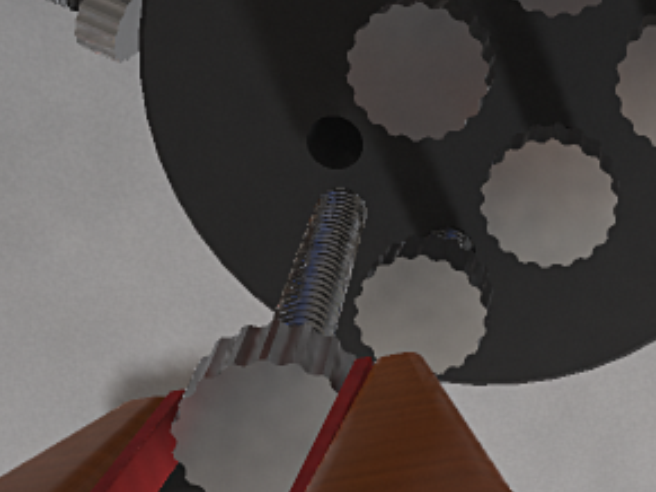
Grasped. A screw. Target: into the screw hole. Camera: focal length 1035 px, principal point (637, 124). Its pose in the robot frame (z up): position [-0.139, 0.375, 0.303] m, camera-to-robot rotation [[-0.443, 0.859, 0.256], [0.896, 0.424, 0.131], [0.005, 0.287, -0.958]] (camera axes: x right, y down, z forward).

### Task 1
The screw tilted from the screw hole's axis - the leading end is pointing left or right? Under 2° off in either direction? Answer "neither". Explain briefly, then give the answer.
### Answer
Leading end at (341, 209)
30 mm back along its center line: (298, 344)
If it were straight, that would be at (252, 331)
The difference has a component of 43.4 px right
At about 11.02 px/mm, that's 43.4 / 11.02 = 3.9 mm
Its rear end leans asin(3.9 / 30) = 7° that way, so its leading end points left
Final answer: left
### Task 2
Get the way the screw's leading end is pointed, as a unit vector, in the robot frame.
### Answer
[0.01, -0.14, -0.99]
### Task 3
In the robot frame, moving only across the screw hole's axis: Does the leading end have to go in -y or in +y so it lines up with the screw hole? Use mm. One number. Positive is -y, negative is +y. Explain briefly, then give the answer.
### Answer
Move right ≈ -1.4 mm, along [-0.44, 0.90, 0.00]
Move down in the image ≈ -6.9 mm, along [0.90, 0.44, 0.00]
y: -1.4 × 0.9 + -6.9 × 0.44 = -4.3 mm
Final answer: 4.3
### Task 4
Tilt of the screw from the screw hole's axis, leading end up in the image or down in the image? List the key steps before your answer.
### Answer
Leading end at (341, 209)
30 mm back along its center line: (298, 344)
If it were straight, that would be at (252, 331)
The difference has a component of 14.4 px down in the image
At about 9.96 px/mm, that's 14.4 / 9.96 = 1.4 mm
Its rear end leans asin(1.4 / 30) = 3° that way, so its leading end points up in the image
Final answer: up
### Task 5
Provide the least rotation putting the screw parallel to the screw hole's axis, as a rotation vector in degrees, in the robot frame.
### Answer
[8, 1, 0]
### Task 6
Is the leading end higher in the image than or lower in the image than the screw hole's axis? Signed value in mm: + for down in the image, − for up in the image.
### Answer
6.9
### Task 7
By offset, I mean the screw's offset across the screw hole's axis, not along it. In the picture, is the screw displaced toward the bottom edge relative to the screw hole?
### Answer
Yes
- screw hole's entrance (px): (334, 142)
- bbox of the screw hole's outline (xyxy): [306, 115, 362, 169]
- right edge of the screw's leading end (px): (366, 208)
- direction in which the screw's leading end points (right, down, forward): [-0.14, -0.33, 0.93]
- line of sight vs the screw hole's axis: 24°
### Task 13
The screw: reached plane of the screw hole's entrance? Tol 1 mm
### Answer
no
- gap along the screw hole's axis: 4.3 mm
